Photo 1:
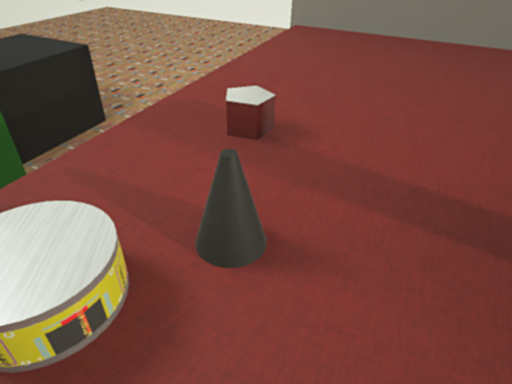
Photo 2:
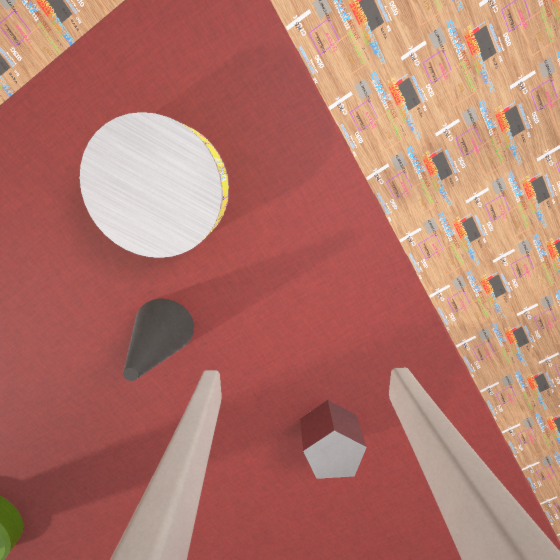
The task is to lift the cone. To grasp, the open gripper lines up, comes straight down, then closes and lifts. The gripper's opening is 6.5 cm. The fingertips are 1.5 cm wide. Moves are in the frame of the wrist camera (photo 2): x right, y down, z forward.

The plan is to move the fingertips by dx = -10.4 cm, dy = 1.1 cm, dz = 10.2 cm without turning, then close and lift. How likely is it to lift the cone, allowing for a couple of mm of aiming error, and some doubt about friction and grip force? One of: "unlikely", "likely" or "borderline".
likely

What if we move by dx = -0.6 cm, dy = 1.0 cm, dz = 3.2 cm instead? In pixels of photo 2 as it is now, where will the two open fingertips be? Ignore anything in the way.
[219, 384] and [355, 382]

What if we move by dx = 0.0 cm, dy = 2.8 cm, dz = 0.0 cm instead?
[220, 457] and [390, 454]

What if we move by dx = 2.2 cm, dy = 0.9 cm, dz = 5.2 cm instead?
[279, 372] and [399, 370]
